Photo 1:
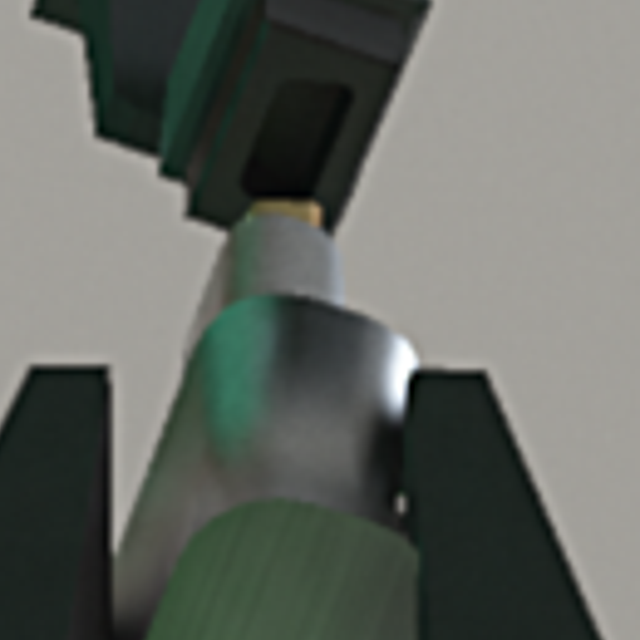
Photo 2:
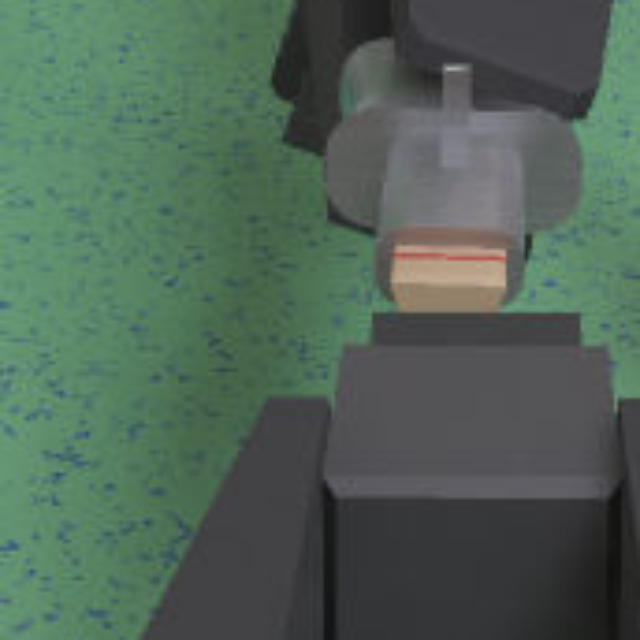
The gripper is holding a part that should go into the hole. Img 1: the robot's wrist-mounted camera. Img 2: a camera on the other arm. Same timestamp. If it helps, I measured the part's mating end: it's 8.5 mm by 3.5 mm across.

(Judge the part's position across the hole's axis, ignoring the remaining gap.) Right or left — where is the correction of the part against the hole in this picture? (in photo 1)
Right
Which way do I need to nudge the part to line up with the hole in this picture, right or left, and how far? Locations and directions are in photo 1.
Right, 1.6 mm
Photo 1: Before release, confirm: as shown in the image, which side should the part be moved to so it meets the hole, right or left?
Right
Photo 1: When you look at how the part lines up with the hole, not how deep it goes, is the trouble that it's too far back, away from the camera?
Yes
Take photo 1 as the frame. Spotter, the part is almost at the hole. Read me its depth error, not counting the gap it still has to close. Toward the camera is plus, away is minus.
-1.8 mm
